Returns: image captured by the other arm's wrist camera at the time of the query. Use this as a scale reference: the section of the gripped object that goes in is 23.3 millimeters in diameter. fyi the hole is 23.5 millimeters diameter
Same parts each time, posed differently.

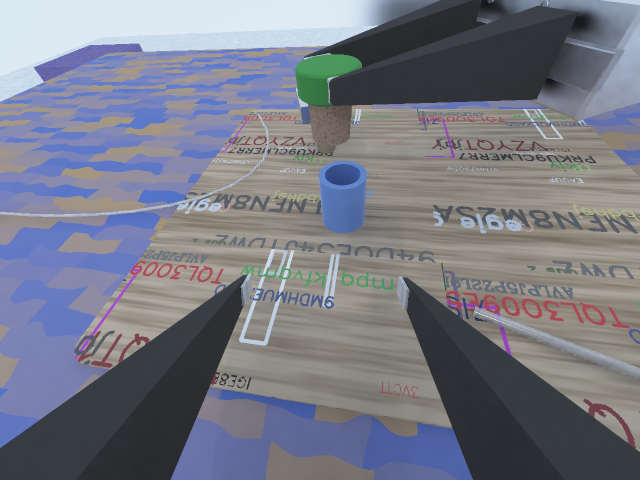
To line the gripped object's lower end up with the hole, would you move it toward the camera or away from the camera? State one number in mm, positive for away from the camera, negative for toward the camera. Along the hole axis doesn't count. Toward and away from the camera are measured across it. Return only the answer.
1.4

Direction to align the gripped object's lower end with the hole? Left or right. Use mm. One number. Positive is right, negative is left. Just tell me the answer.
6.2

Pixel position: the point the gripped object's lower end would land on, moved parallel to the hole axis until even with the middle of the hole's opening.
[333, 175]

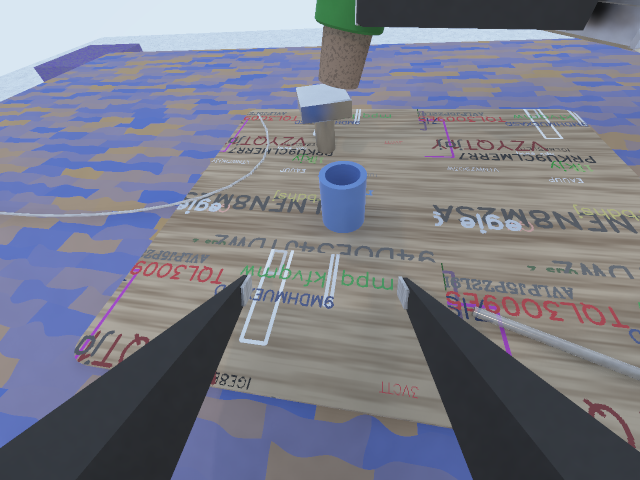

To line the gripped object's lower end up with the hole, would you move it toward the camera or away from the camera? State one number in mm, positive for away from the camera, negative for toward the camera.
-4.9

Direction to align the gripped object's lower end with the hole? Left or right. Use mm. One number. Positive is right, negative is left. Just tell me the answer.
1.4

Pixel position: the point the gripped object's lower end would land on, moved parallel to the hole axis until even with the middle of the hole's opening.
[340, 170]

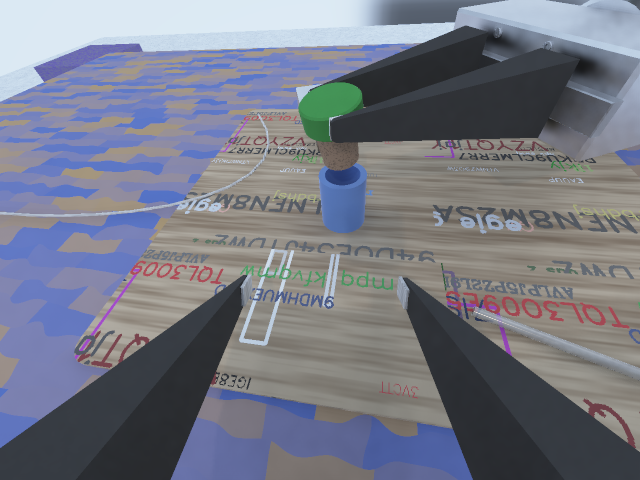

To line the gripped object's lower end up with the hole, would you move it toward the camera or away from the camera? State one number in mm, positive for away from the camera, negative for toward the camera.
5.1

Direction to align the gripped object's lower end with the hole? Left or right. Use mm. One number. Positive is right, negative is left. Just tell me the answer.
0.8

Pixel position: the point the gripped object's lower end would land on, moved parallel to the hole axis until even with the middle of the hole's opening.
[341, 179]
